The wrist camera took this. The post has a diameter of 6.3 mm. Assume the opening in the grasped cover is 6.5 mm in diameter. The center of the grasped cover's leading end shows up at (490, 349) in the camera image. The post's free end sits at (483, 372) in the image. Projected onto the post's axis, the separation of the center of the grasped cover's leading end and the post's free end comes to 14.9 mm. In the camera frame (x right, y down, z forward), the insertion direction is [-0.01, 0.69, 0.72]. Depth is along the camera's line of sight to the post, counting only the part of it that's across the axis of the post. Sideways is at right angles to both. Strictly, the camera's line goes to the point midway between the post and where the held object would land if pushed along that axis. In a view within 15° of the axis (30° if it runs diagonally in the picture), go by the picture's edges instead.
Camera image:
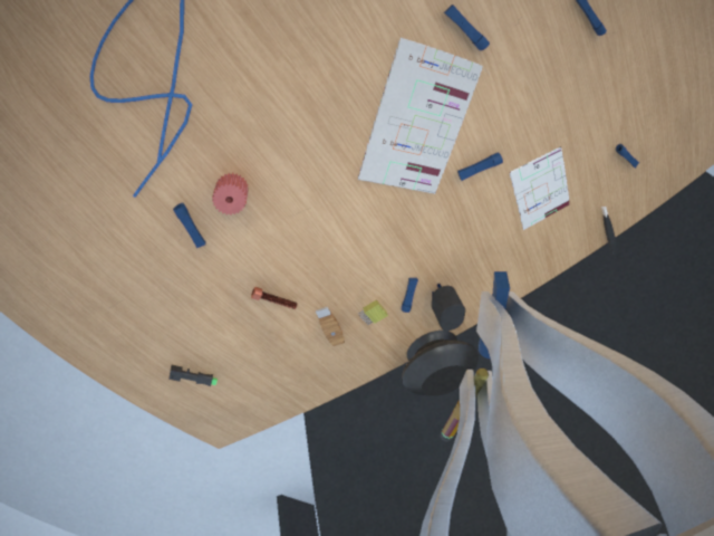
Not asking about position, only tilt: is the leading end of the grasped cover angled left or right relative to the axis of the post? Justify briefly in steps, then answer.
Leading end at (490, 349)
30 mm back along its center line: (498, 302)
If it were straight, that would be at (511, 307)
The difference has a component of 13.4 px left
At about 2.5 px/mm, that's 13.4 / 2.5 = 5.4 mm
Its rear end leans asin(5.4 / 30) = 10° that way, so its leading end points right
Answer: Right
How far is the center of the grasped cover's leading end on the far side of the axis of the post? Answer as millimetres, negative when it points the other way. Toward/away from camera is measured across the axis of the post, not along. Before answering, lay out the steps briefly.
Leading end at (490, 349), post at (483, 372)
Gap along the axis ≈ 14.9 mm
Pushed straight on, it lands at (481, 365)
Its miss has a component of 5.6 px away from the camera
Scale that way ≈ 1.76 px/mm
Offset = 5.6 / 1.76 = 3.2 mm
Answer: 3.2
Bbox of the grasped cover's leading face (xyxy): [478, 339, 502, 359]
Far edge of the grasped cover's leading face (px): (495, 340)
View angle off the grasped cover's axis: 38°
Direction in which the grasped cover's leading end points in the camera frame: [0.14, 0.75, 0.64]
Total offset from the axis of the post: 3.9 mm
